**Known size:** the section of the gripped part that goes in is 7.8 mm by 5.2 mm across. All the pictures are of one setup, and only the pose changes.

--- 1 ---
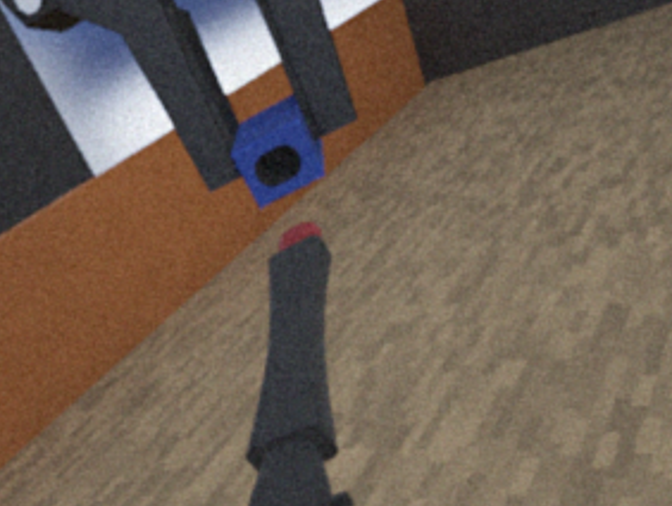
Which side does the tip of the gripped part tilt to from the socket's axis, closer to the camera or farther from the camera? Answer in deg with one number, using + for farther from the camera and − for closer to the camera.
-4

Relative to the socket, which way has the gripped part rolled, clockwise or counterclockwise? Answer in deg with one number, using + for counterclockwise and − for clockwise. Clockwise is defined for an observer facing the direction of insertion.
+3

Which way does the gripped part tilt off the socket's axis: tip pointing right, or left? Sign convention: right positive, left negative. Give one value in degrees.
0

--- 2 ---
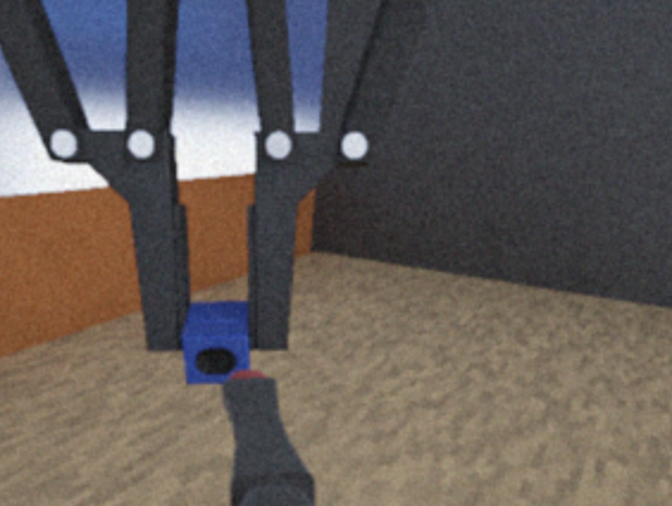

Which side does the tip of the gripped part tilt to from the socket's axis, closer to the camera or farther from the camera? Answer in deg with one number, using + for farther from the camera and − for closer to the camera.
+11

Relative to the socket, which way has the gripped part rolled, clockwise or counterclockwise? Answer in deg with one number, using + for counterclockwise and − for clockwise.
0

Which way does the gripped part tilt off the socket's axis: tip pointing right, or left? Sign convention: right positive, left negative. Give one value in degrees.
-3
